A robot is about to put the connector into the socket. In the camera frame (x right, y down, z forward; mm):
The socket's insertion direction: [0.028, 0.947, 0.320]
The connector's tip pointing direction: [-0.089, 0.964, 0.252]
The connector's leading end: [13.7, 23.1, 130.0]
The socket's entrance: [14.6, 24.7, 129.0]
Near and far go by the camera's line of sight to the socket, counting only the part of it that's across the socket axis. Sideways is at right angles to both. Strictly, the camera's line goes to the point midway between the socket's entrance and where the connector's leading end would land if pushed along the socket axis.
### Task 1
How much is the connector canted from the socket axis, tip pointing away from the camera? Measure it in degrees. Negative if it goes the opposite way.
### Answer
-5
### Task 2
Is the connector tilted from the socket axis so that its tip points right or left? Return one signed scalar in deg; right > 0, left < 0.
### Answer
-6
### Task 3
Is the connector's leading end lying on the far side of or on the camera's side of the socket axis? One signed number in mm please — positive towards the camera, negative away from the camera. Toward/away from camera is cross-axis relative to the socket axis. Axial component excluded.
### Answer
-1.3
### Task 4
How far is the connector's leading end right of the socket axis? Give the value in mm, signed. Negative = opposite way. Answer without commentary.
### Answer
-1.0
